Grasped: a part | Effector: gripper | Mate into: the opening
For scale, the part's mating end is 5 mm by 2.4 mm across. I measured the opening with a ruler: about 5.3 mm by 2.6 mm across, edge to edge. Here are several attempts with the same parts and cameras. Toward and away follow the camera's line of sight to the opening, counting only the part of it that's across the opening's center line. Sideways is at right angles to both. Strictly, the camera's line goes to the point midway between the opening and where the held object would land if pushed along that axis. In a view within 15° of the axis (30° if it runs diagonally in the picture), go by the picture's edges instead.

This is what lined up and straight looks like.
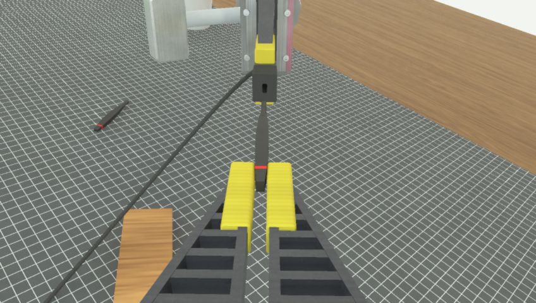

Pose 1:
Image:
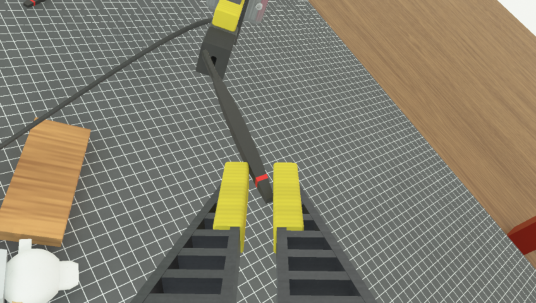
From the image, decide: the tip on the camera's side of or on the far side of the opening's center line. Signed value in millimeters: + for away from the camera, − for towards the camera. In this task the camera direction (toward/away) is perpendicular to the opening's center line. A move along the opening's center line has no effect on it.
-7.4

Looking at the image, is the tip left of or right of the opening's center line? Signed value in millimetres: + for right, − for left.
-4.3
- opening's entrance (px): (212, 61)

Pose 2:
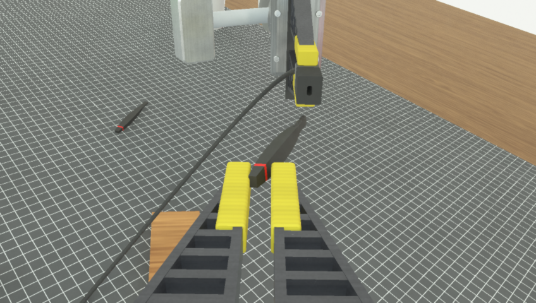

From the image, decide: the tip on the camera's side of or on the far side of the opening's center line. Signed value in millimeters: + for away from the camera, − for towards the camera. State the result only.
5.2

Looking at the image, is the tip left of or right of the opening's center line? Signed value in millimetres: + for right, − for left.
-5.4
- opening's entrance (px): (309, 90)

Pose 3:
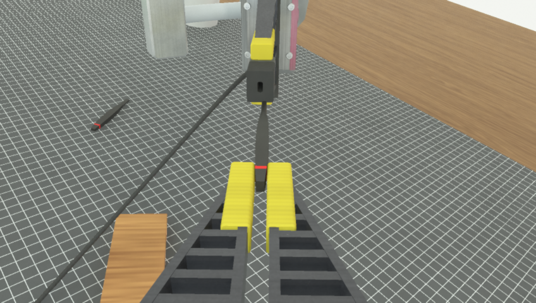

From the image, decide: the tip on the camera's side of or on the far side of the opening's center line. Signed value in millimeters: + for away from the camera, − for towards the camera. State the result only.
7.6

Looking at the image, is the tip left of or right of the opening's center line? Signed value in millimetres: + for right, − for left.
3.2
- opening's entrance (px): (260, 87)

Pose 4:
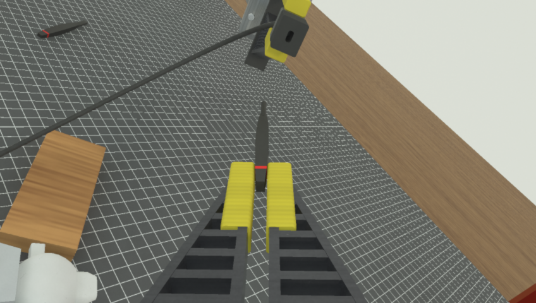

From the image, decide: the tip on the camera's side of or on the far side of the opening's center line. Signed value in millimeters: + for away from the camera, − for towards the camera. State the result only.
29.8

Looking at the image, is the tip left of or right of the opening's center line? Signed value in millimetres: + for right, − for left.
-14.3
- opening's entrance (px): (289, 36)
